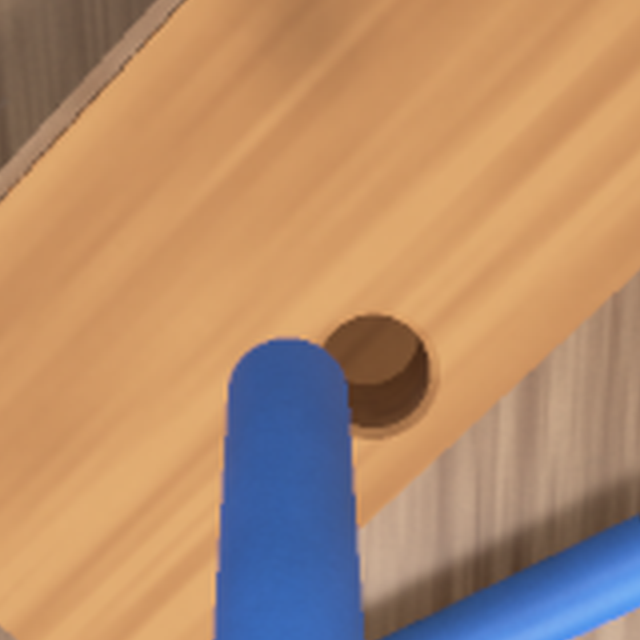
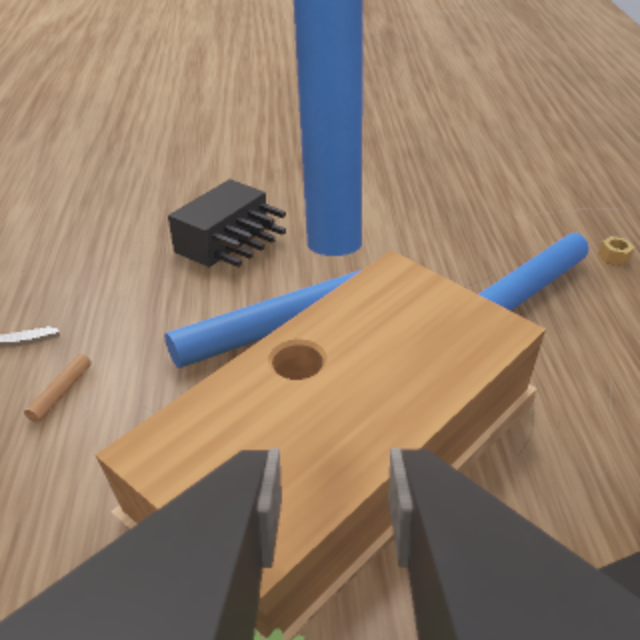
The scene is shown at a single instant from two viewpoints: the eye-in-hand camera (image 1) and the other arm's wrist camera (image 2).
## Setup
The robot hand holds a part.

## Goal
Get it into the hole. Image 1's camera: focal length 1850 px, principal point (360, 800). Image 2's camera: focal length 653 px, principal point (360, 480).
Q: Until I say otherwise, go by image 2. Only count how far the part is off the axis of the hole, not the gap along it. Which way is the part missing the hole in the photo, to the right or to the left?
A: It's missing it to the right.
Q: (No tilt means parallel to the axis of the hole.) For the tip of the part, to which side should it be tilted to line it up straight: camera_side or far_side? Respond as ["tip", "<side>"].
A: ["tip", "far_side"]
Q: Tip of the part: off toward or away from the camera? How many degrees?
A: Toward, 9°
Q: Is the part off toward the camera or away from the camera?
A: toward the camera
